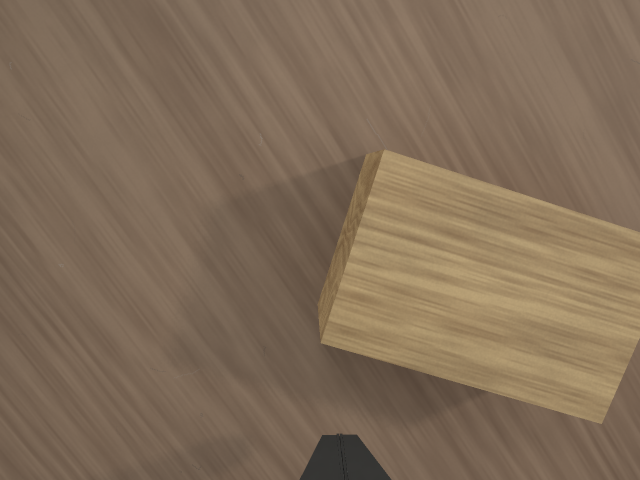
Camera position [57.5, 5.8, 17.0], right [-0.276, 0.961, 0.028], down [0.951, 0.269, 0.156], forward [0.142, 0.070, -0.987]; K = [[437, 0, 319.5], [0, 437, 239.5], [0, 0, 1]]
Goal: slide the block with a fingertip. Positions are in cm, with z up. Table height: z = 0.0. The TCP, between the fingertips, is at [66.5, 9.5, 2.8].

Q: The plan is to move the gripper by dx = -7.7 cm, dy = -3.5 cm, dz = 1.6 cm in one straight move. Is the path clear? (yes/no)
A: no
